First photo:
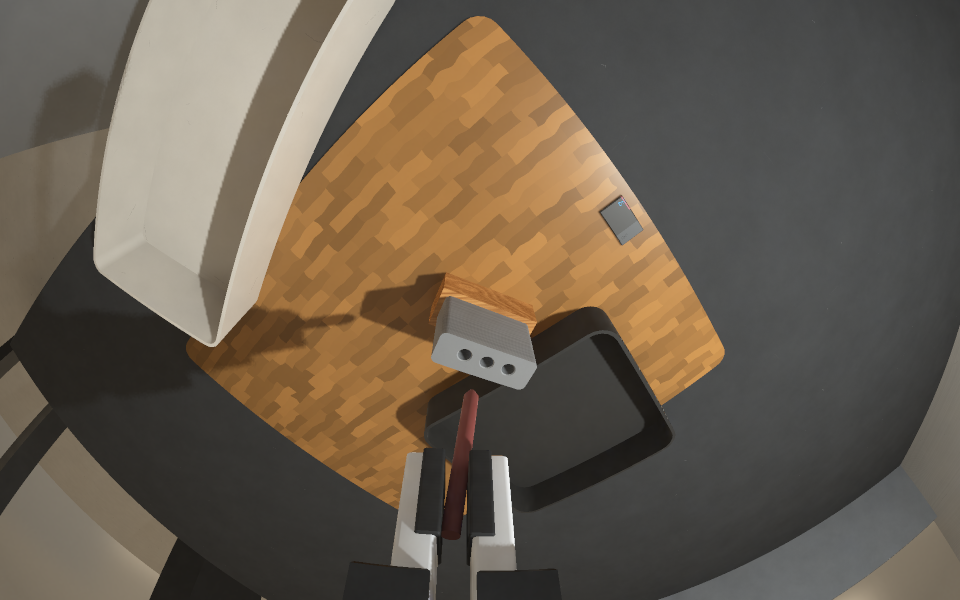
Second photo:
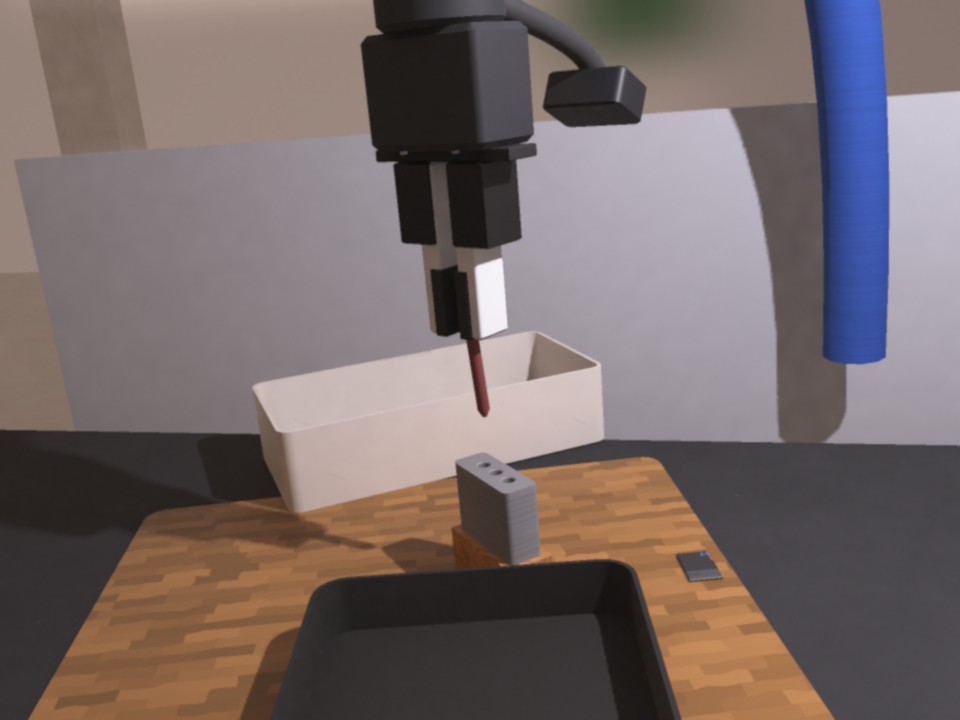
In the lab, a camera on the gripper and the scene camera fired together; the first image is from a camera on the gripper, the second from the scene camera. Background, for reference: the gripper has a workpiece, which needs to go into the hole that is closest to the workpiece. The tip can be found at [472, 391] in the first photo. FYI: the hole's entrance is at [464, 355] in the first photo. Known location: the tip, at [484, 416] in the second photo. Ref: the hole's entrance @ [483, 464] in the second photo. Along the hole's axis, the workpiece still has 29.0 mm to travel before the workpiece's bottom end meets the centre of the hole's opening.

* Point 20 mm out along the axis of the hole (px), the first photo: [463, 378]
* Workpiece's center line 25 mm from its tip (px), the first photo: [466, 429]
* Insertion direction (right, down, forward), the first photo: [-0.01, -0.45, 0.89]
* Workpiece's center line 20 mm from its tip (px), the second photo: [479, 381]
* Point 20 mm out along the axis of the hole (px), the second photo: [480, 430]
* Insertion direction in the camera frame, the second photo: [0.08, 0.95, 0.29]
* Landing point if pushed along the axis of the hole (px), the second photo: [489, 466]
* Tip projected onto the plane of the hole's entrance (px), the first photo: [472, 355]
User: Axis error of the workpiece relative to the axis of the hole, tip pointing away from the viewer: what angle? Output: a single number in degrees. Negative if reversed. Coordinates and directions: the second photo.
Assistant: -4
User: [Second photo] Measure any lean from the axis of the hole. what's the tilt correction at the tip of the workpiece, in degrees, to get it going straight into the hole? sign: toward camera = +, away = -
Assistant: -4°
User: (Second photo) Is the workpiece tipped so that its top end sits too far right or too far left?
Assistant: left
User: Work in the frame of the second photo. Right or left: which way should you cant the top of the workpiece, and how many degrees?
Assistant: Right, 4 degrees
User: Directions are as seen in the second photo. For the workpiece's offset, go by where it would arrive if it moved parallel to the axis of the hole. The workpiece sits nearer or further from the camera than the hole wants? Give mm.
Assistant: Nearer, 2.7 mm.
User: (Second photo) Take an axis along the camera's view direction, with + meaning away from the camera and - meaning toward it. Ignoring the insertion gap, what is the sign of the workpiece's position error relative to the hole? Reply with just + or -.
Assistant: -
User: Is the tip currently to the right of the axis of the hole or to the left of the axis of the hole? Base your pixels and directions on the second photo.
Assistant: Right
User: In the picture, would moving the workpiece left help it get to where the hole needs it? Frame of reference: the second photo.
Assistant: Yes
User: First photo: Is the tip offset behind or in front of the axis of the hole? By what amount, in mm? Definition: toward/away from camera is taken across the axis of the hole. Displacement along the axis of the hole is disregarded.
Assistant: 0.2 mm behind
